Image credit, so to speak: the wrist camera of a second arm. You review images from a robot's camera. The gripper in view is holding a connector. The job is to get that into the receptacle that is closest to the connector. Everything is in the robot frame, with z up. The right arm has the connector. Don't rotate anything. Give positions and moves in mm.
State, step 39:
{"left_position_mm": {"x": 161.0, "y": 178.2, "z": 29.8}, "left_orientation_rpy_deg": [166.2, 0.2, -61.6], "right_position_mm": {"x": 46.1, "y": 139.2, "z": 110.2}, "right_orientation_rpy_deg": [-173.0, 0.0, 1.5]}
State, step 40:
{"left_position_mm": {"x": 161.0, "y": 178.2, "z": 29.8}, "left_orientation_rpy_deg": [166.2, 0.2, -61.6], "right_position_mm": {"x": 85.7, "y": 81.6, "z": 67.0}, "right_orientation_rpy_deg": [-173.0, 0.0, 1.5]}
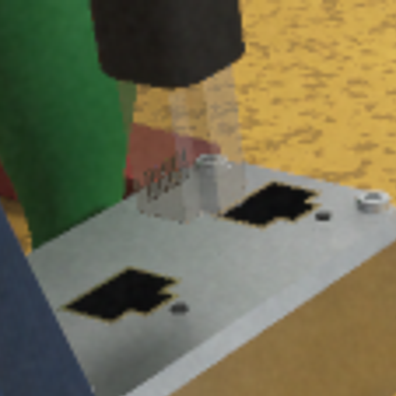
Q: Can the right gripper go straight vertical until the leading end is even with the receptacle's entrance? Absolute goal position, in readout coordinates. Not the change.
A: {"x": 85.7, "y": 81.6, "z": 56.0}
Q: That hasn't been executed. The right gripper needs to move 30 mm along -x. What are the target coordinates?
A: {"x": 55.7, "y": 81.6, "z": 67.0}
